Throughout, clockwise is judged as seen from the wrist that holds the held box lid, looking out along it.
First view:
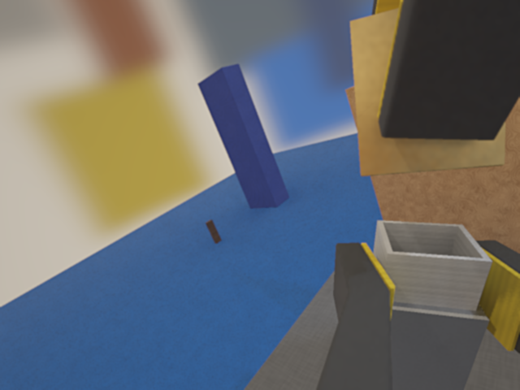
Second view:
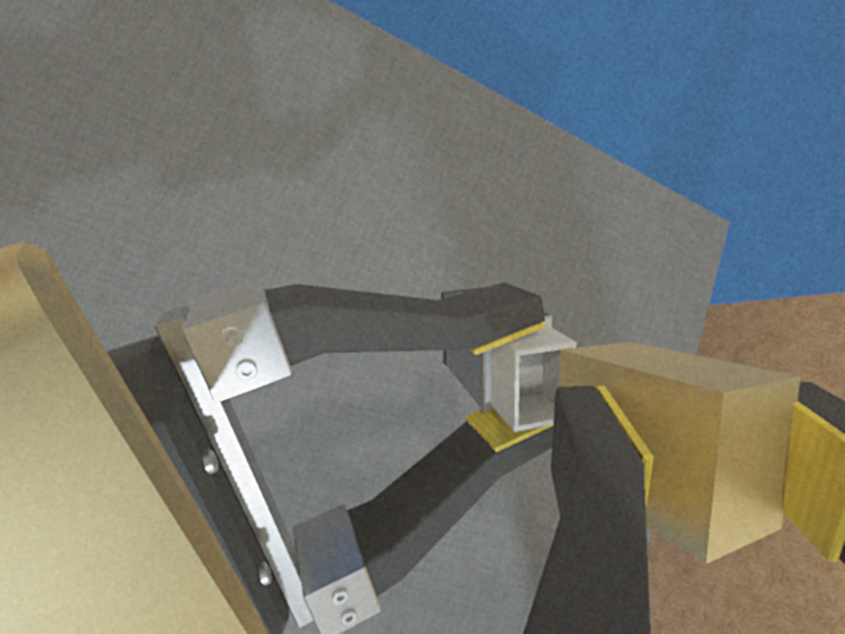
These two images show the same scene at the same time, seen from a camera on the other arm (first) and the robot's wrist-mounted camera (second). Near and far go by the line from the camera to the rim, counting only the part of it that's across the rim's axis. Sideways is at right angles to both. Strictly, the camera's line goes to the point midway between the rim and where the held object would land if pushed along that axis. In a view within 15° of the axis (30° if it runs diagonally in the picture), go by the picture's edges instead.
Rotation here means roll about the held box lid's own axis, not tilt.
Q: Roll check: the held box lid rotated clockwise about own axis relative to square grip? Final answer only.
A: yes
